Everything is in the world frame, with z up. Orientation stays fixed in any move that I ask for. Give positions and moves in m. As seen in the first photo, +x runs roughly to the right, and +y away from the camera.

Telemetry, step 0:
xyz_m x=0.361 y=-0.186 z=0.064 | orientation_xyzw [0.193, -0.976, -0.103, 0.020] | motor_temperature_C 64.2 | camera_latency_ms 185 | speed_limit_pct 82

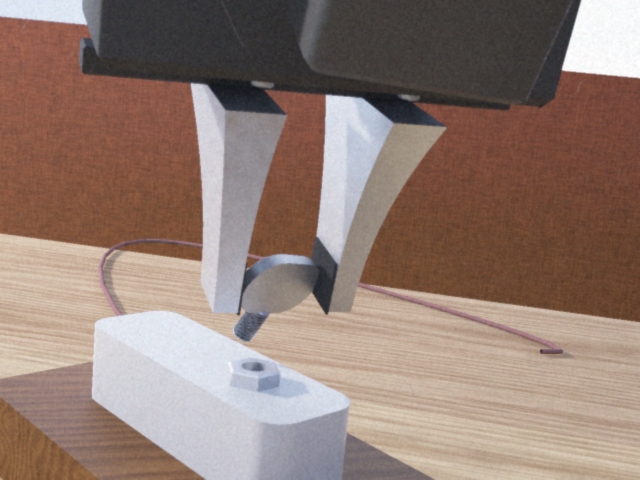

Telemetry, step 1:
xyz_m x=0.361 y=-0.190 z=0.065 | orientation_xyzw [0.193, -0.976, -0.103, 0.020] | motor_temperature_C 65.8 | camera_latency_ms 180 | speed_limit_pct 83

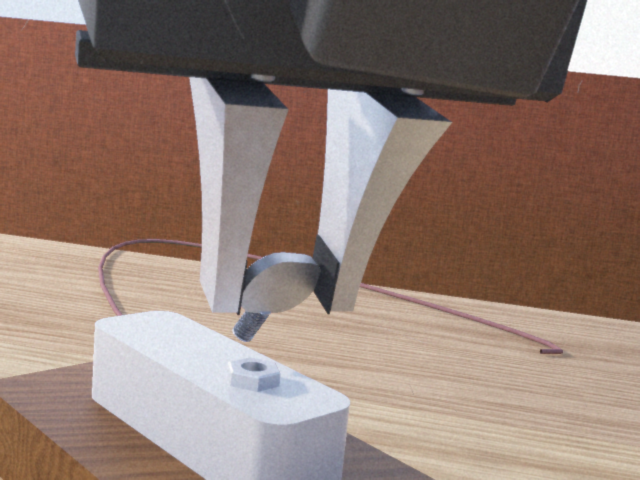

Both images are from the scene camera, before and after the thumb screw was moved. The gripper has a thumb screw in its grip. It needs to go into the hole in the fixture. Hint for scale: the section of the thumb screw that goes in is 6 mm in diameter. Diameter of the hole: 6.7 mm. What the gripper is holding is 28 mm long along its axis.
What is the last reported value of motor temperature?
65.8 C
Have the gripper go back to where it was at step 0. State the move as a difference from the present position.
x=0.000 y=0.004 z=-0.001
